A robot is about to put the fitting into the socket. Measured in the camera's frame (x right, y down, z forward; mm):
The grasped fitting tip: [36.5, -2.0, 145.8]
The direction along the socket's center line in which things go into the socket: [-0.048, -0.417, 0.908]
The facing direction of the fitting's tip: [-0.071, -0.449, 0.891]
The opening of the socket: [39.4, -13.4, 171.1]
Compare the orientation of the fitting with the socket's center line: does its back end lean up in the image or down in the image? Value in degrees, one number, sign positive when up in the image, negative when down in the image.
-2.1

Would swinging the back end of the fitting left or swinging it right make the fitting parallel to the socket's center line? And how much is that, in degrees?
left, 1.3°

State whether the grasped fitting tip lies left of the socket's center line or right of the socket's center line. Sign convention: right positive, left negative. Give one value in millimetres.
-4.2
